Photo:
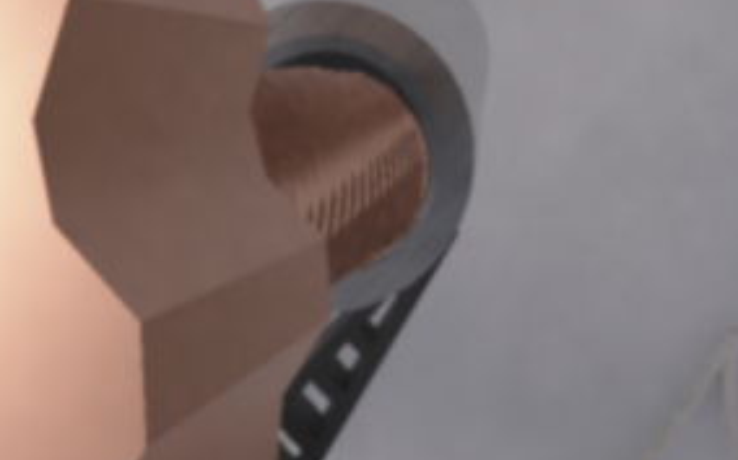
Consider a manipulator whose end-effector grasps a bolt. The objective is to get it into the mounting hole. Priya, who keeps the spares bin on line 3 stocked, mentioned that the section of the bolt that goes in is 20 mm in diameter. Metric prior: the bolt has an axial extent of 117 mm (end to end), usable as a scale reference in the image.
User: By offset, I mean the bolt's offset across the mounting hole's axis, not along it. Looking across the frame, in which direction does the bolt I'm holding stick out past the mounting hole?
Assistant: To the right.
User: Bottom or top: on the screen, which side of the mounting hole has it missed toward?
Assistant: bottom
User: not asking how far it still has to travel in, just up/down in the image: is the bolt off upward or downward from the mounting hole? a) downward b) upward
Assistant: a
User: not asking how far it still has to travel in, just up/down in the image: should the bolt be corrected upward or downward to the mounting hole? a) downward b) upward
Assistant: b
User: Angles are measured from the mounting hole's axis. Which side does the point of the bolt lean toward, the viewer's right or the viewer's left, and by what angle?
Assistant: The viewer's right, 6°
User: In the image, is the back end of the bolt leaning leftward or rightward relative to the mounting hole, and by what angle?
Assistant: Leftward, 6°
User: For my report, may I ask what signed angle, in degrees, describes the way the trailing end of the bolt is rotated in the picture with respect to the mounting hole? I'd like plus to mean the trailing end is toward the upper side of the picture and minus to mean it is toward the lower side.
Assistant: +8°
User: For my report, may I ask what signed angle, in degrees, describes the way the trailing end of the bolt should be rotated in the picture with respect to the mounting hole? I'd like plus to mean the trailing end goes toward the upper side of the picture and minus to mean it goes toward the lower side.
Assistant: -8°
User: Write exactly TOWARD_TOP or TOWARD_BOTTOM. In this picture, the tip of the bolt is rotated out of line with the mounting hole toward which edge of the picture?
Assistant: TOWARD_BOTTOM
